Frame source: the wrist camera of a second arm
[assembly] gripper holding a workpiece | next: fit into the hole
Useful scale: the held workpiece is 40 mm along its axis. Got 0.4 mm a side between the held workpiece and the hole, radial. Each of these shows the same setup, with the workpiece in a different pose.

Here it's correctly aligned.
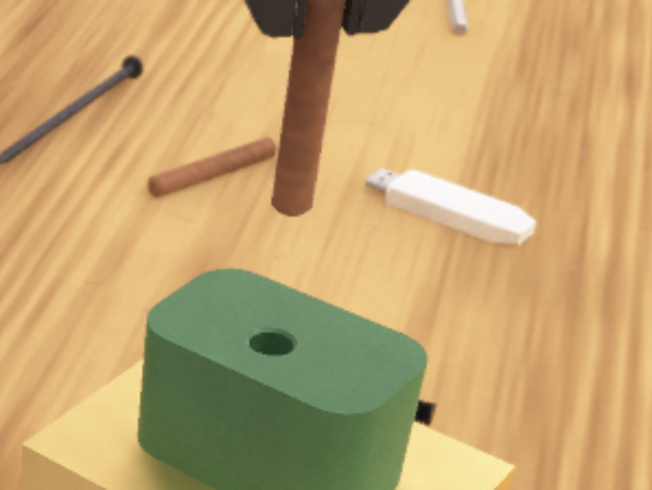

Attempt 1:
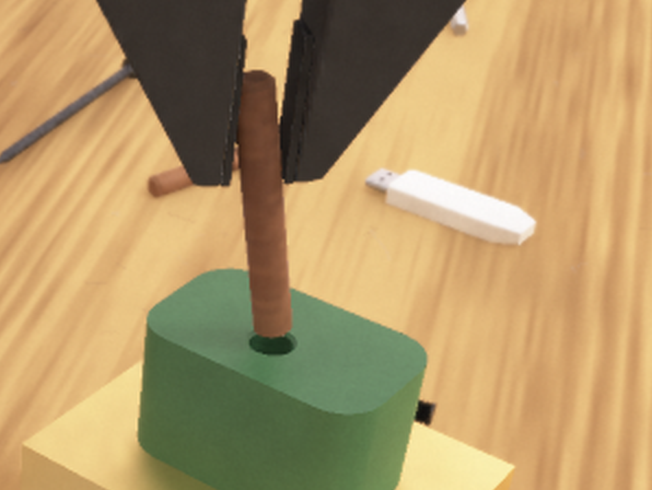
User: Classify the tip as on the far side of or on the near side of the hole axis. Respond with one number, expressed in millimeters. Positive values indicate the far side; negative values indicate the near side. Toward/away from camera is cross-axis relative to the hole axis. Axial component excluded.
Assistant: 0
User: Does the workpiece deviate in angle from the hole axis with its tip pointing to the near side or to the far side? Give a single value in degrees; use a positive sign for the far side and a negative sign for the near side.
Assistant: 3.2
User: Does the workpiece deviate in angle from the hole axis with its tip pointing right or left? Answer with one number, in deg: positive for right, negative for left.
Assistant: 10.5
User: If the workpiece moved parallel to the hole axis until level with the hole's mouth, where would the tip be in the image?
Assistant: [271, 341]

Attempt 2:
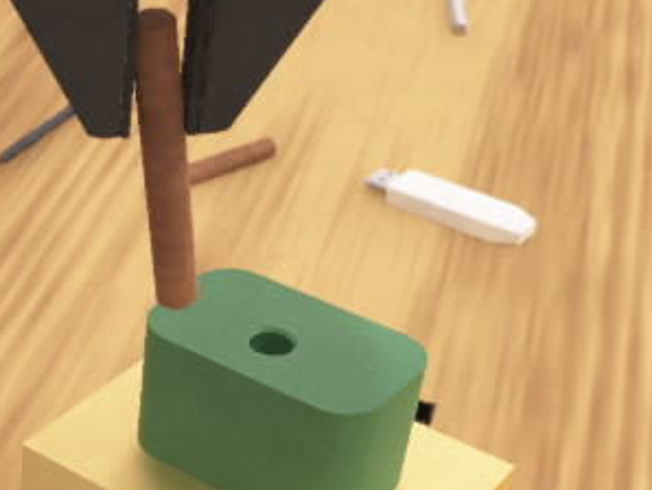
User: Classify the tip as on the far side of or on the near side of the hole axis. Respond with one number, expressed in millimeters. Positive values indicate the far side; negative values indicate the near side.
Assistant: -15
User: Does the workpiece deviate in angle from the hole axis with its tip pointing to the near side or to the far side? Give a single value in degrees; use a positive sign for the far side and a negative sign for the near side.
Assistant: 2.0
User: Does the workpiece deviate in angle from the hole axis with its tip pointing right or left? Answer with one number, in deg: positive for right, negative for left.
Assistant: 8.9
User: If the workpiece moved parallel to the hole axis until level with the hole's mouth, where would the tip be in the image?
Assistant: [169, 391]

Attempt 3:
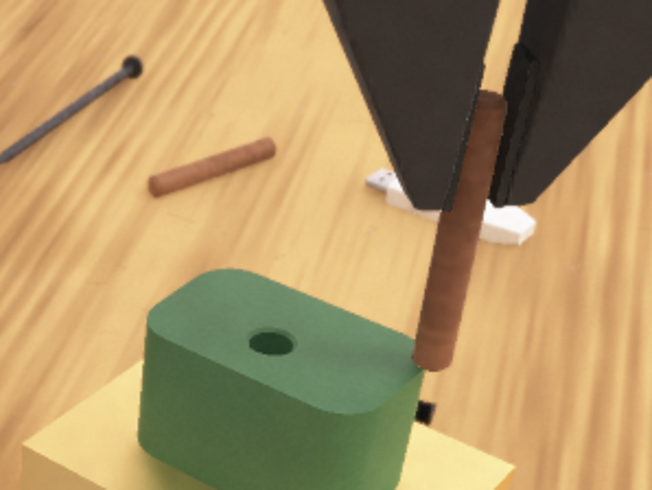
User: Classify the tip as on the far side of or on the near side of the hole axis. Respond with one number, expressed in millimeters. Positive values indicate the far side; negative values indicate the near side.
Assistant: 0
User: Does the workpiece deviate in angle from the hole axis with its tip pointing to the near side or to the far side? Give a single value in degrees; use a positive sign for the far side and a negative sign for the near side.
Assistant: -3.1
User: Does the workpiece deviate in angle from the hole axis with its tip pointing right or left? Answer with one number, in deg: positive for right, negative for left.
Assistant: 1.1
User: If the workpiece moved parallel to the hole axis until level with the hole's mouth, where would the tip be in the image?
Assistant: [430, 366]

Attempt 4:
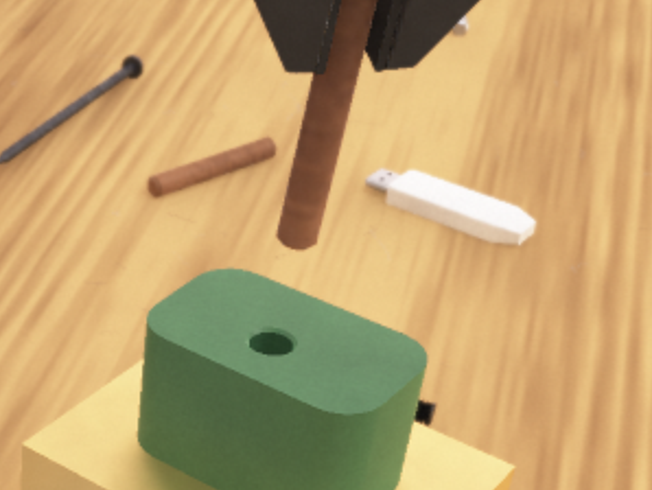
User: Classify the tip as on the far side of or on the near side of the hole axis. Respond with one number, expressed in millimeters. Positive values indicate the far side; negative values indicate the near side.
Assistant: -3
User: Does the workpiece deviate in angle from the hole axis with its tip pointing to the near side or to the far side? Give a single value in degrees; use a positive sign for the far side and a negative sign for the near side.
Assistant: -4.7
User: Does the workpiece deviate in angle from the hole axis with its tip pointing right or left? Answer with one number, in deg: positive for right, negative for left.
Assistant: -4.3
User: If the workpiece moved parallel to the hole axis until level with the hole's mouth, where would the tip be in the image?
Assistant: [278, 355]

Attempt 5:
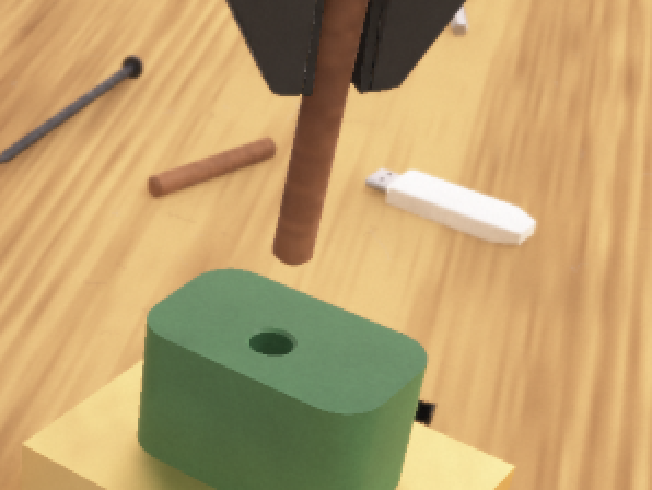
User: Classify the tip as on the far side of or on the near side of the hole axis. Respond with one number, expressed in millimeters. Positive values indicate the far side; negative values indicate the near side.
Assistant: -3
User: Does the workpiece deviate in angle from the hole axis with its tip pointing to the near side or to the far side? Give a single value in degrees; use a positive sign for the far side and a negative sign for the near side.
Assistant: 2.2
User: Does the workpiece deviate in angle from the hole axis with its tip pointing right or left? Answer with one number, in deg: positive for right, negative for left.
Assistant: -2.5
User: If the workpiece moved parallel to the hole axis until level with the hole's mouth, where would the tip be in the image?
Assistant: [276, 354]

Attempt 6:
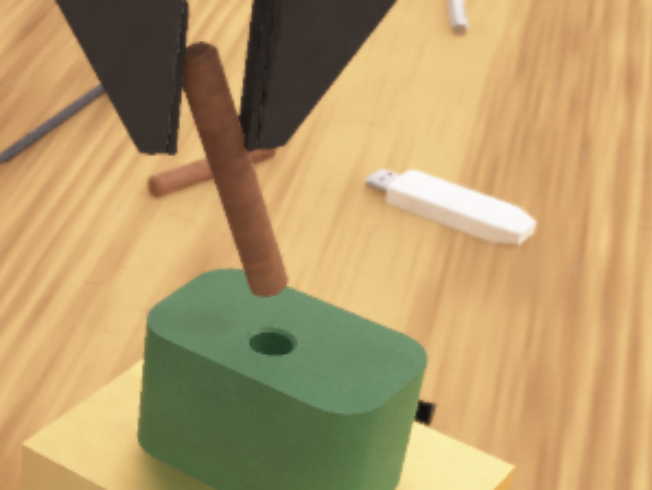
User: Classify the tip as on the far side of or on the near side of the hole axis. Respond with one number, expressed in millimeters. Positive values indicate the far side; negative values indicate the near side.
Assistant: 4
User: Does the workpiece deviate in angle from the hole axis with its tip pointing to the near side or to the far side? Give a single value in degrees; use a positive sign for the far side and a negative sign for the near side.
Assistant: 8.4
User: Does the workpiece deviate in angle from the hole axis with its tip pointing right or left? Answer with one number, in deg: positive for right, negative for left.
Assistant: 20.4
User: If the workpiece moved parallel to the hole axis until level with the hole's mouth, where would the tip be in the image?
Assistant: [265, 326]

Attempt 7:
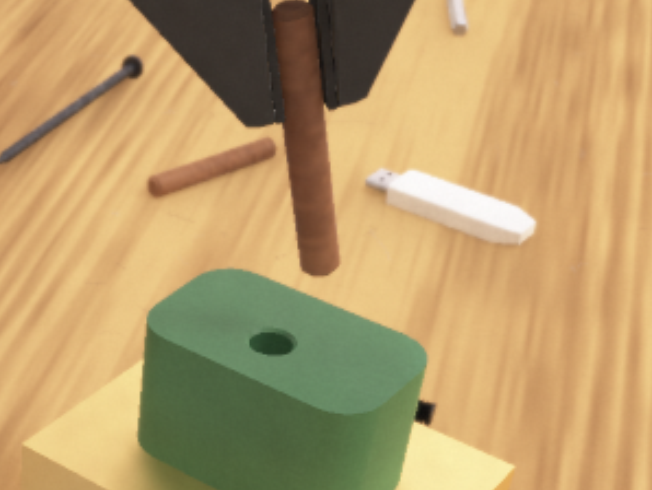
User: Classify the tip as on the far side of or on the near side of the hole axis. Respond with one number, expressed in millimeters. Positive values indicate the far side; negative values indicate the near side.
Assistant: 4
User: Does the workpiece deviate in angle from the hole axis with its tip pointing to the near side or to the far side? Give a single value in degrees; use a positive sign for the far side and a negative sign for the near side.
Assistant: 3.9
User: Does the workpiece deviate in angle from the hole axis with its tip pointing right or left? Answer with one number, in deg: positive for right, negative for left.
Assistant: 13.4
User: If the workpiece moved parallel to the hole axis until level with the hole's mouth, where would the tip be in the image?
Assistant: [310, 330]
